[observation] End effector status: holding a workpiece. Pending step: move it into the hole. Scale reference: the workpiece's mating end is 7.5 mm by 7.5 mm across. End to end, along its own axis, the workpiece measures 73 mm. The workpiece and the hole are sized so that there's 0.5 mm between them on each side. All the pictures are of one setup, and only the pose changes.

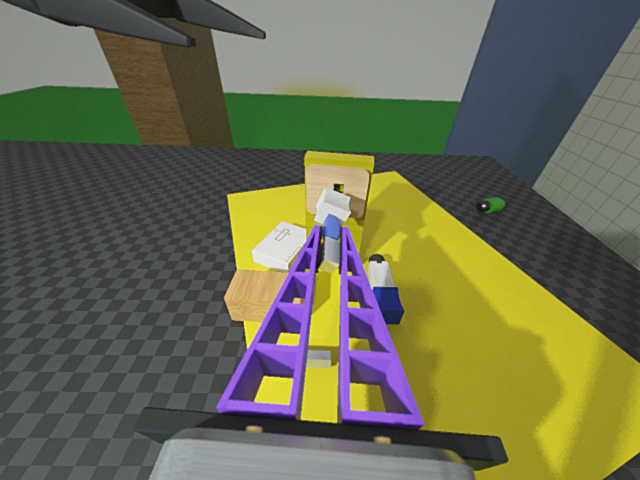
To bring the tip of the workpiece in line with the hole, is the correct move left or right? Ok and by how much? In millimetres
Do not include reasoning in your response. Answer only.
Right, 3 mm

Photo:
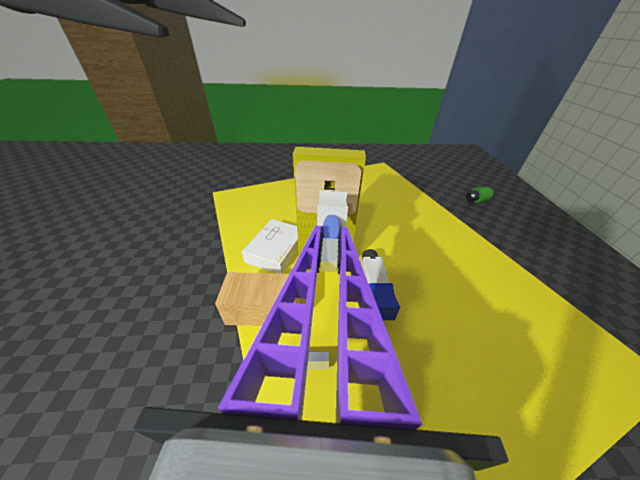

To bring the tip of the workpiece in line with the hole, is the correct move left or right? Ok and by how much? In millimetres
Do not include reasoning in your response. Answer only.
Left, 4 mm

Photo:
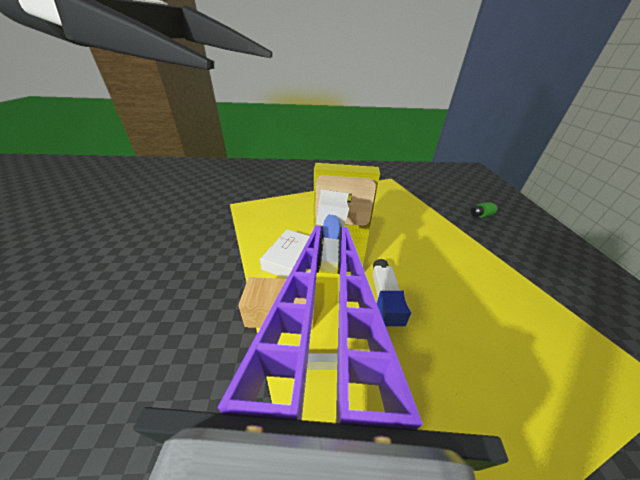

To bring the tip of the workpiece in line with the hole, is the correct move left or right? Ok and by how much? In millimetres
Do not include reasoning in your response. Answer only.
Right, 11 mm

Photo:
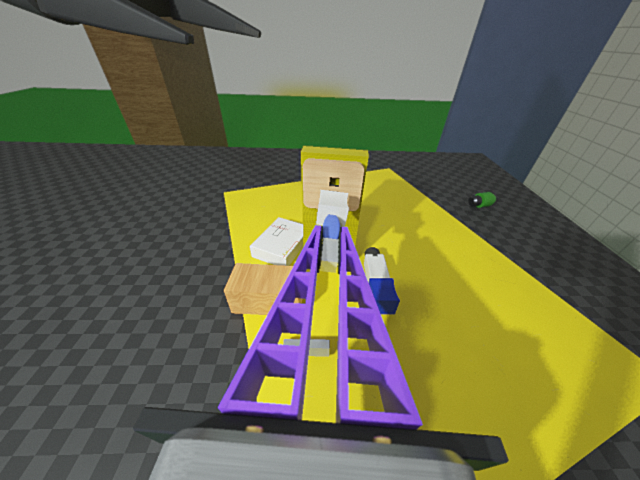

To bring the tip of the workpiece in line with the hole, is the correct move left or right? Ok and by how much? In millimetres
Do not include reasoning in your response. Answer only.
Left, 1 mm

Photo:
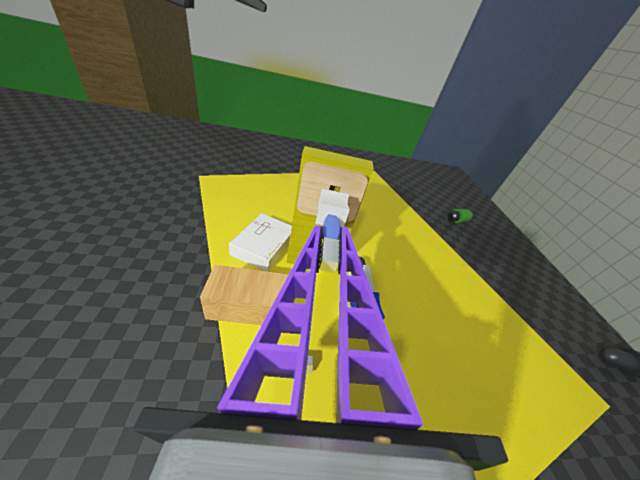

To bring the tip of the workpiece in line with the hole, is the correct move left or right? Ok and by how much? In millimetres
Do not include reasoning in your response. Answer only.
0 mm

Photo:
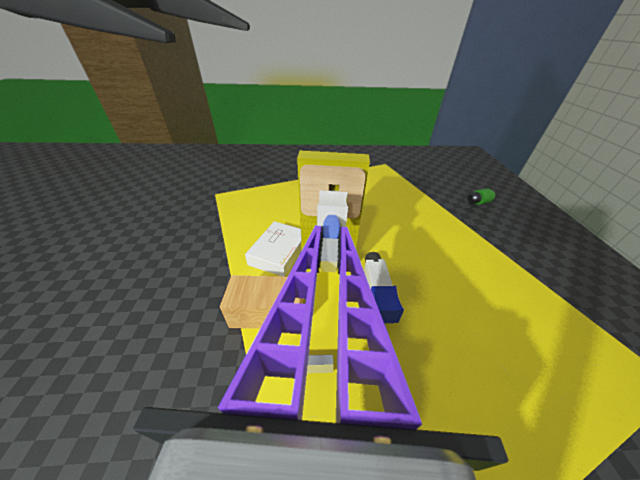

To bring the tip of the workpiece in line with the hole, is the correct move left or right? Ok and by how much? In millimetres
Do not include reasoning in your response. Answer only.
0 mm

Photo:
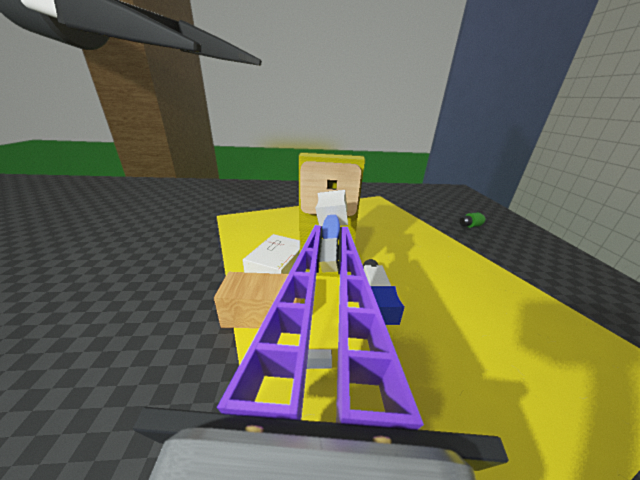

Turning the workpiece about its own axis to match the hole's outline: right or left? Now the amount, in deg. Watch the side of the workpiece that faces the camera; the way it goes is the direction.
Right, 11°

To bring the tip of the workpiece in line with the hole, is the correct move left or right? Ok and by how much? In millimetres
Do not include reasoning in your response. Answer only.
Left, 2 mm
